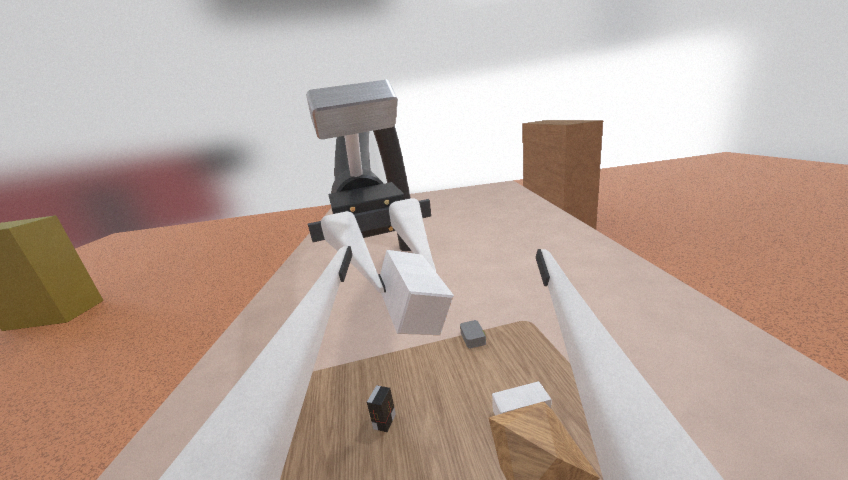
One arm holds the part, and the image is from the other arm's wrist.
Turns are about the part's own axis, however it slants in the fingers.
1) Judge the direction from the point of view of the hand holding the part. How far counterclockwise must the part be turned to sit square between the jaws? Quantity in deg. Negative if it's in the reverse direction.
-23

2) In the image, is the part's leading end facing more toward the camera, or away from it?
Toward

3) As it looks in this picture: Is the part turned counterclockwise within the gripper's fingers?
No

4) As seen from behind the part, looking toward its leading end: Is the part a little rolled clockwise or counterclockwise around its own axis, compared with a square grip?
Counterclockwise

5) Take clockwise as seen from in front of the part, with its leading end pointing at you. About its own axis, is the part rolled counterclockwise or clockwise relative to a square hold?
Clockwise
